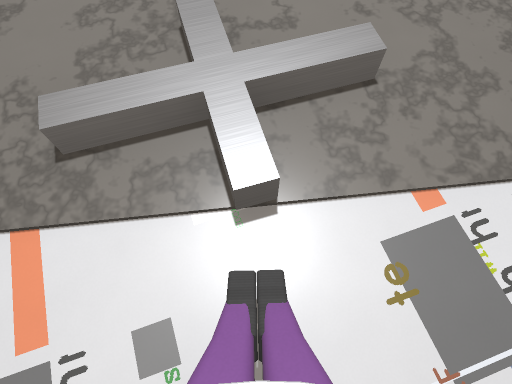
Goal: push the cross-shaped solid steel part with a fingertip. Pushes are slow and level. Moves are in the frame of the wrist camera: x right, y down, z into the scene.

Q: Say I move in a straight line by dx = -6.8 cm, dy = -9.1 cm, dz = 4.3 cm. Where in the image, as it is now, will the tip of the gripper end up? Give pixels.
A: (113, 67)

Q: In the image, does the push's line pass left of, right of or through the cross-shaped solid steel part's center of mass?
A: Left of it

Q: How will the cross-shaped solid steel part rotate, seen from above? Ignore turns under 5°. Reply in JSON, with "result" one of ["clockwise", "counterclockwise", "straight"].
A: {"result": "clockwise"}
